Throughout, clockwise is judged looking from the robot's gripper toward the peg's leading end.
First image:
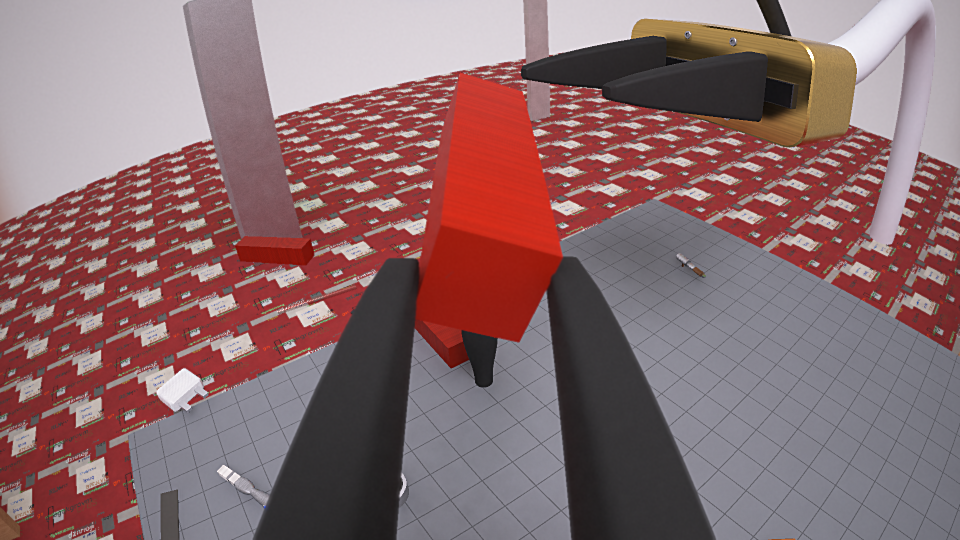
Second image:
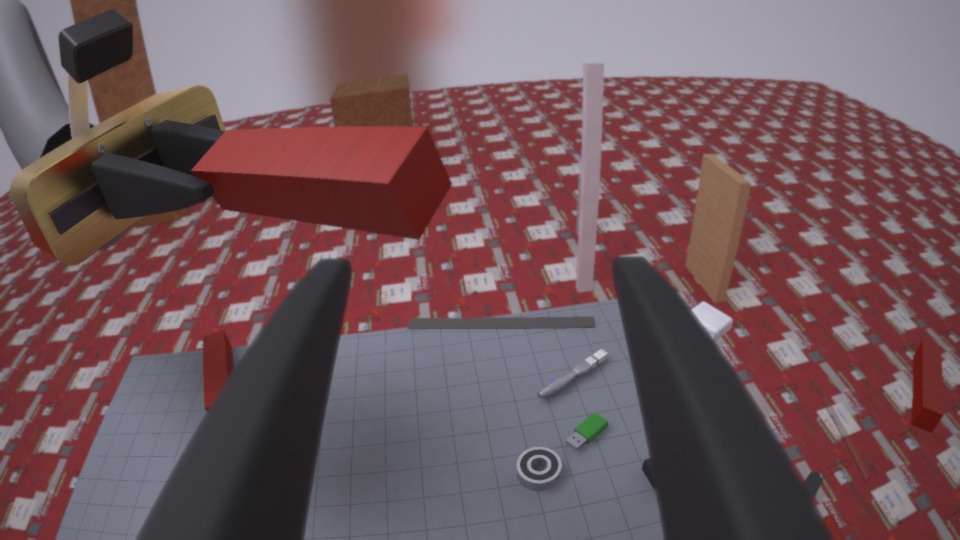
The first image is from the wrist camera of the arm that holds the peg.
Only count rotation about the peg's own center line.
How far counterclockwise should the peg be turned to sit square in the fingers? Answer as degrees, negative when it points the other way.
18
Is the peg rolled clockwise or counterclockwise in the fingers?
clockwise
